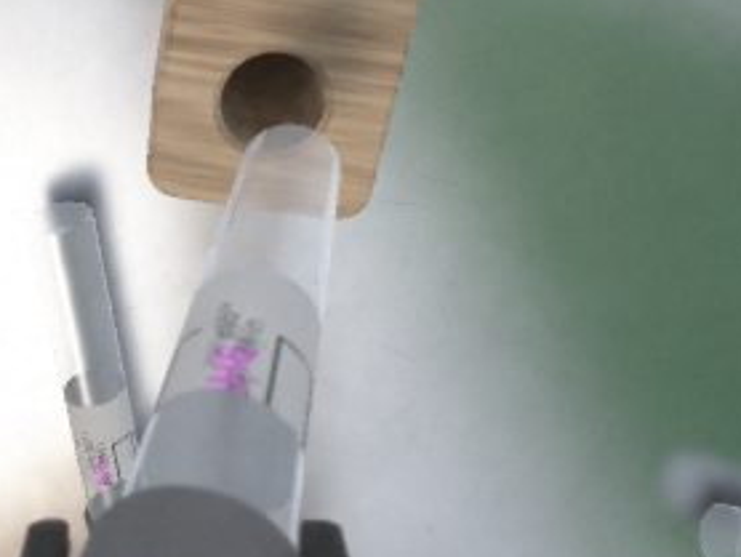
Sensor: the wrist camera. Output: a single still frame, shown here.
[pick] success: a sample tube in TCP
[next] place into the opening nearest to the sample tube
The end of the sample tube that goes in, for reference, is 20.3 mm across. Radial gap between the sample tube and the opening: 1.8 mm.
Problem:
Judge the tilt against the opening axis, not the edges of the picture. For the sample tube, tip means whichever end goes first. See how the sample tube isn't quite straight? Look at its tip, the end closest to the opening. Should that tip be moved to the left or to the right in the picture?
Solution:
Left
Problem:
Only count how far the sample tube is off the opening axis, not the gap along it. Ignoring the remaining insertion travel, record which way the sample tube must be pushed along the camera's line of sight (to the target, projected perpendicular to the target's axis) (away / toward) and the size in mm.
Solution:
Toward, 7 mm
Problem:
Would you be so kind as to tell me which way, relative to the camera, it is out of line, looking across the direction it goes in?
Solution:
Away from the camera
